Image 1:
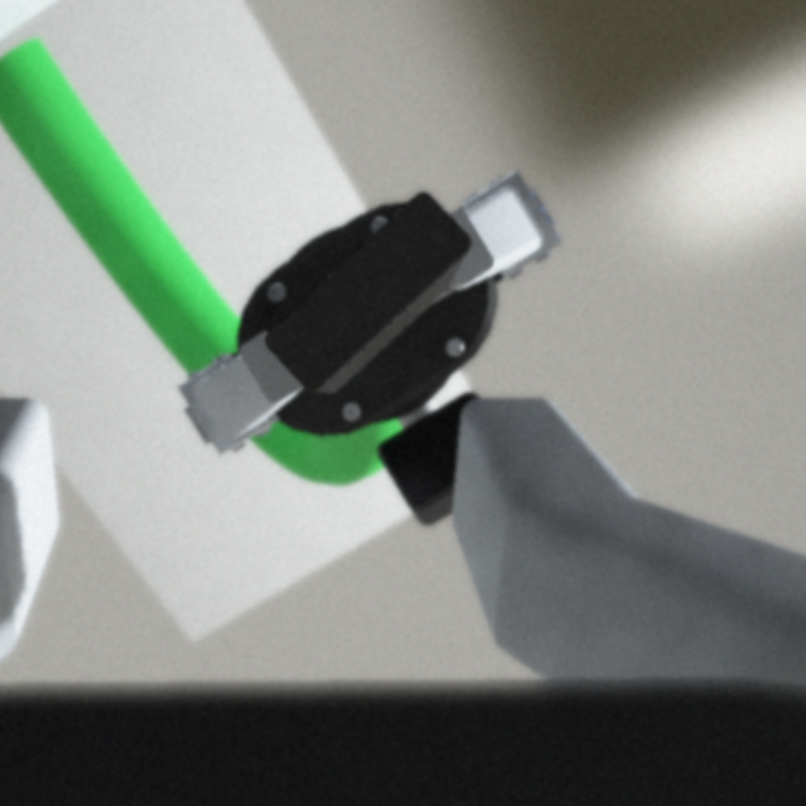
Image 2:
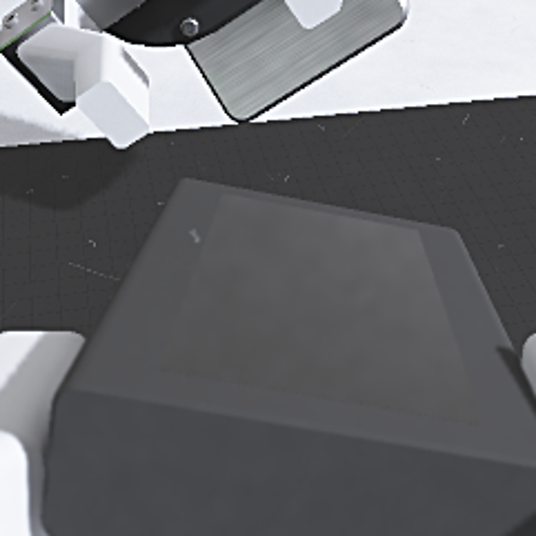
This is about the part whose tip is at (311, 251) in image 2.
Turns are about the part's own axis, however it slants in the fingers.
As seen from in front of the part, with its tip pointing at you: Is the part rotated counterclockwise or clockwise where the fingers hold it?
Counterclockwise
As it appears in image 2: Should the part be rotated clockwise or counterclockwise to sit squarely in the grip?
Counterclockwise
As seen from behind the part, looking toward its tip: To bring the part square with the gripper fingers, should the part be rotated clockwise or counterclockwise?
Counterclockwise
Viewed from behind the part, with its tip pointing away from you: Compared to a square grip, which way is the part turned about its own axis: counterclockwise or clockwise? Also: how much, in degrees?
11 degrees clockwise
